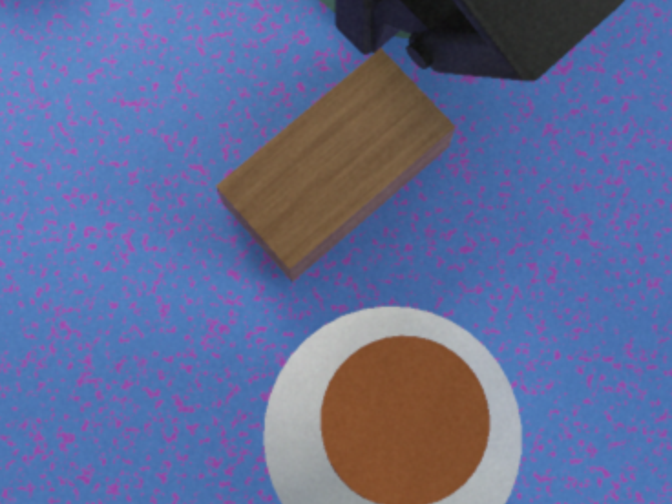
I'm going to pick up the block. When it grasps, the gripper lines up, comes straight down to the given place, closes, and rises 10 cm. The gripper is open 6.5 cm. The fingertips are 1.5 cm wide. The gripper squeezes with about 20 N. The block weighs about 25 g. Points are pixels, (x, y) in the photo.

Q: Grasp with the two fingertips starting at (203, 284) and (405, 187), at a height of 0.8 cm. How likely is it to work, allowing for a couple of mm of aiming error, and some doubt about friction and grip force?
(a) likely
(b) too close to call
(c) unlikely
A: c
